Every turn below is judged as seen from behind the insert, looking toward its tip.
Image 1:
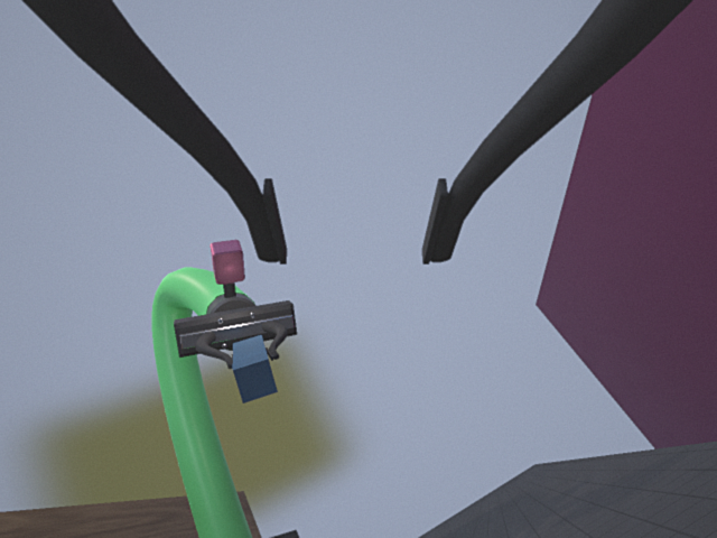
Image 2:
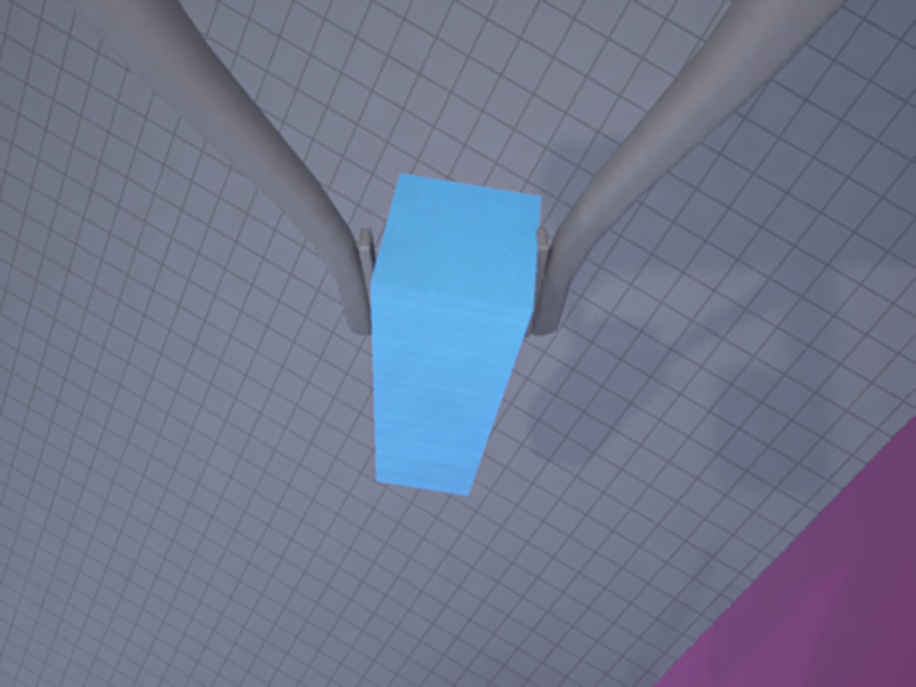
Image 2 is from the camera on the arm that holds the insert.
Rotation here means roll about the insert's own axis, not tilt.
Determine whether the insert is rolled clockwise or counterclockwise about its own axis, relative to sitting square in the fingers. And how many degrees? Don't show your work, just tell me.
8° clockwise

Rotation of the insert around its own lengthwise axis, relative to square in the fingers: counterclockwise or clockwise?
clockwise
